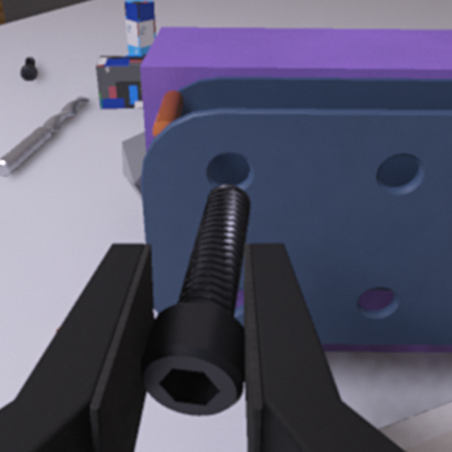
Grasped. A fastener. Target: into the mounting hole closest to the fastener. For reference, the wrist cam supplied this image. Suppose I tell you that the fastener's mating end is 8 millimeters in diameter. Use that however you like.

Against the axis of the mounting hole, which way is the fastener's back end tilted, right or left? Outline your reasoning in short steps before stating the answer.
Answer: Tip at (229, 201)
30 mm back along its center line: (196, 355)
If it were straight, that would be at (228, 346)
The difference has a component of 32.5 px left
At about 8.35 px/mm, that's 32.5 / 8.35 = 3.9 mm
Its back end leans asin(3.9 / 30) = 7° that way, so its tip points right
So: left
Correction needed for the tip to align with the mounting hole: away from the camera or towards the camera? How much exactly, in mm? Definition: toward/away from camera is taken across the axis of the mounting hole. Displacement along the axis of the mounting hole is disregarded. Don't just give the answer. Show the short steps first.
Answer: Tip at (229, 201), mounting hole at (230, 173)
Gap along the axis ≈ 18.5 mm
Pushed straight in, it lands at (229, 151)
Its miss has a component of 22.0 px towards the camera
Scale that way ≈ 4.13 px/mm
Offset = 22.0 / 4.13 = 5.3 mm
So: away, 5.3 mm
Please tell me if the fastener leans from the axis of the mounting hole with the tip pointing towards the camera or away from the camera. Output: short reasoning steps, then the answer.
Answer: If it were straight, the fastener would be seen about 34° from end-on
It's seen about 39° from end-on
Its back end leans 39 - 34 = 5° away from the camera, so its tip points towards the camera
So: towards
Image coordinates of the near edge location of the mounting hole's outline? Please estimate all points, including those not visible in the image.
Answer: (230, 155)
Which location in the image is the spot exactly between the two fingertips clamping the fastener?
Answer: (198, 298)
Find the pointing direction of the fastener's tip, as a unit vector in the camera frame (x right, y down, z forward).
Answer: [0.13, -0.46, 0.88]
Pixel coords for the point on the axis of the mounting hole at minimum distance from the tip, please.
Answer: (229, 226)
